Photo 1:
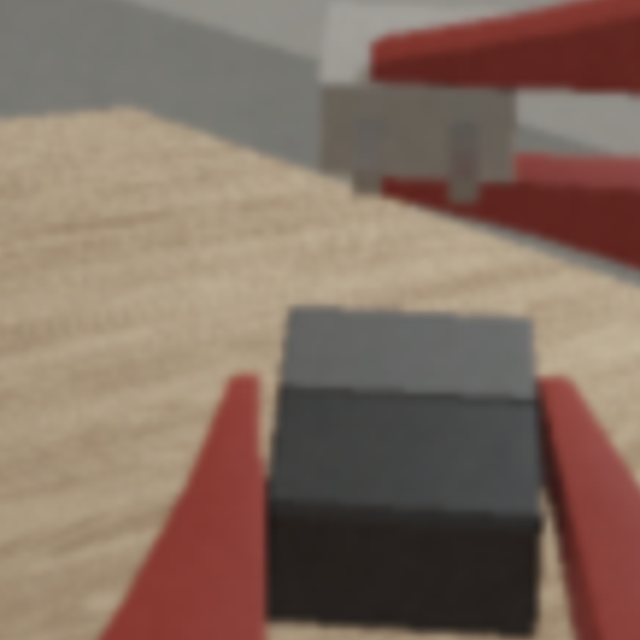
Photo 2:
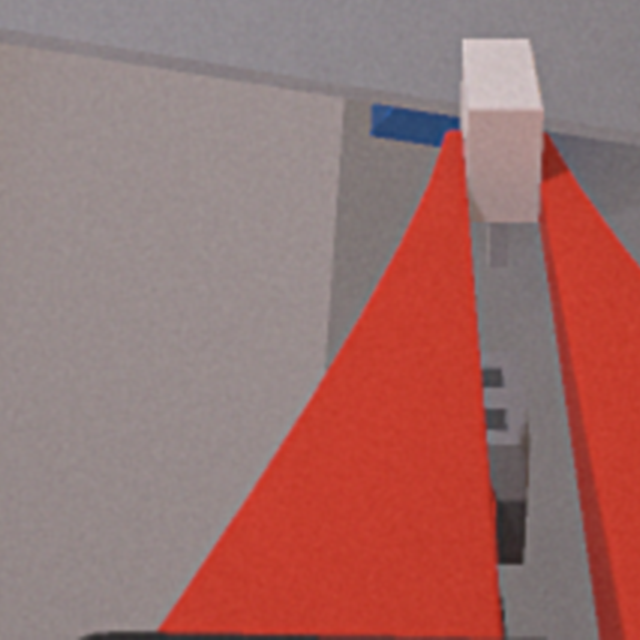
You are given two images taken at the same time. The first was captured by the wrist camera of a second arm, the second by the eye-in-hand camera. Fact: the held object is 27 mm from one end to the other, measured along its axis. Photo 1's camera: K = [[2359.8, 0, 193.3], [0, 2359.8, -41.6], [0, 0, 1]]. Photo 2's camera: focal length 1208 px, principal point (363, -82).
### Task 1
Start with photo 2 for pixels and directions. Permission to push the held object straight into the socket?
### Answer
Yes. It's lined up and straight, so slide it straight in.
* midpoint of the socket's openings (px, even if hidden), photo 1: (408, 367)
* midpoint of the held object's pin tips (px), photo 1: (414, 186)
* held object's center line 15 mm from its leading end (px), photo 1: (417, 105)
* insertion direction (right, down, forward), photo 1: [-0.10, 0.39, -0.91]
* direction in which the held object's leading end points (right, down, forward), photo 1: [-0.10, 0.39, -0.91]
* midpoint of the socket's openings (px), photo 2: (491, 395)
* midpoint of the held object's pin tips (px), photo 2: (495, 241)
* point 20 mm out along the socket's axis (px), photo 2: (494, 284)
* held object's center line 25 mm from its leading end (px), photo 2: (500, 81)
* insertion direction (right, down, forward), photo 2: [0.02, 0.92, 0.39]
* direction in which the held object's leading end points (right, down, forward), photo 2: [0.02, 0.92, 0.39]
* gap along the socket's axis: 27.3 mm
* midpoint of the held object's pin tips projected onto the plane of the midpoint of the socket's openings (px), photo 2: (491, 395)
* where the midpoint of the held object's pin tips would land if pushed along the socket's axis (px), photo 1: (408, 367)
